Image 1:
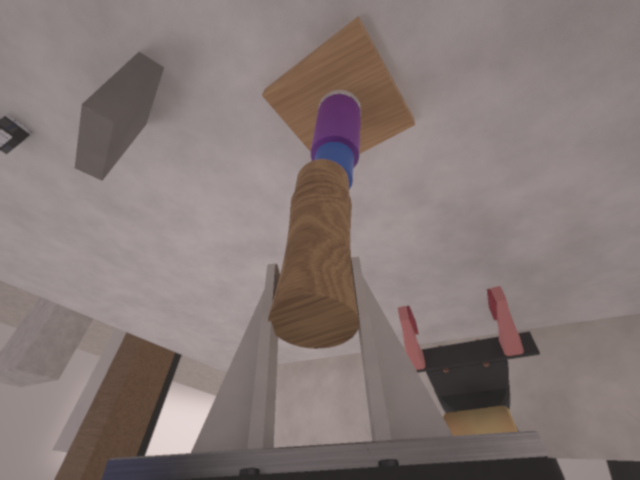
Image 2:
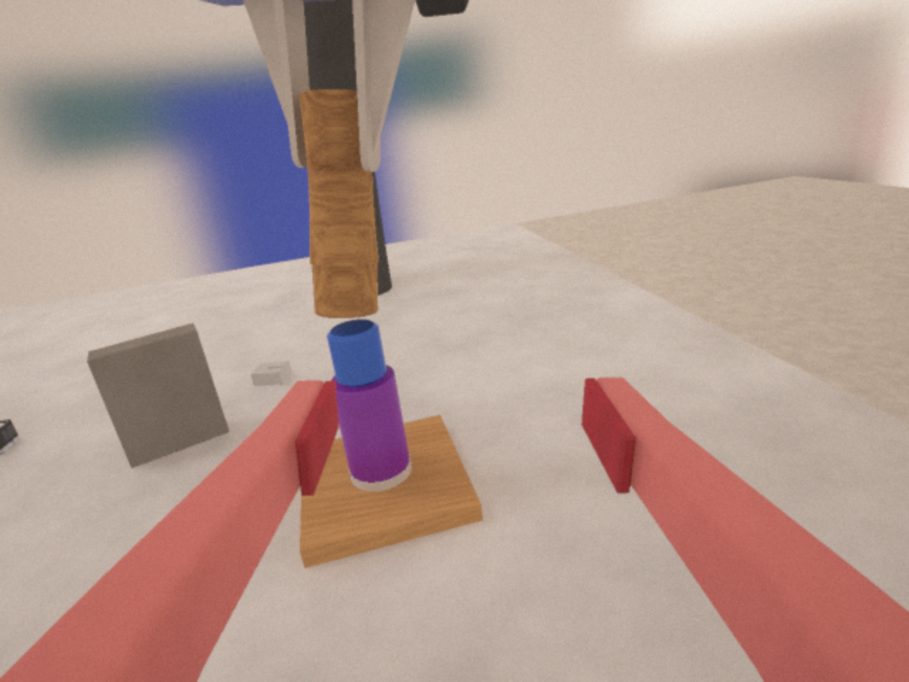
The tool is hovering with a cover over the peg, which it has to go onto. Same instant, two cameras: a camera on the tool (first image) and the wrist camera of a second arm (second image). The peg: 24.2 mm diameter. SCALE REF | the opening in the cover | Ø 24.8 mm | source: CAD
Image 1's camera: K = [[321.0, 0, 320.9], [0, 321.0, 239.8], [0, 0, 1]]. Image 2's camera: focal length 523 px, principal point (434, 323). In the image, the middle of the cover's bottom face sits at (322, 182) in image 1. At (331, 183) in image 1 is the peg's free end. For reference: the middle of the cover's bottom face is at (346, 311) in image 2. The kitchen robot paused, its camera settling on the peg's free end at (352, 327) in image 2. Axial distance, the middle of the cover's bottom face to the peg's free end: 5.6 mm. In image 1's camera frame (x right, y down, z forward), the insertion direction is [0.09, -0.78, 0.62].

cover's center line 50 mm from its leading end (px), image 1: (318, 241)
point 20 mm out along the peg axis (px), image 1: (329, 207)
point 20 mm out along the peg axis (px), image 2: (343, 285)
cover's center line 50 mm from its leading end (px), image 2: (341, 200)
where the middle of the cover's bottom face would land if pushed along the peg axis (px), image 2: (348, 322)
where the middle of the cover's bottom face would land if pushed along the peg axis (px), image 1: (323, 176)
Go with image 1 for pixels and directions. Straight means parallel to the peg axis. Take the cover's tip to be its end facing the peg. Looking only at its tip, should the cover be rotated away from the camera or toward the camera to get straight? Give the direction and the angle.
Toward the camera, 11°
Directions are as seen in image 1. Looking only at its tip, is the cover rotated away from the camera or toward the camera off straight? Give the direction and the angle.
Away from the camera, 11°
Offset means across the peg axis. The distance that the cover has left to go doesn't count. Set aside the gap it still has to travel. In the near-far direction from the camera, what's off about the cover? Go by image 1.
It's too near the camera.
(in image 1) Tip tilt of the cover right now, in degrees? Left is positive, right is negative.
+2°
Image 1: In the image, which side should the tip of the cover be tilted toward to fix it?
Right
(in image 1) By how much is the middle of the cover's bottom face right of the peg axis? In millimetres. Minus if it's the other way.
-5
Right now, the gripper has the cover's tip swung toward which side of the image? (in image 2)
Left
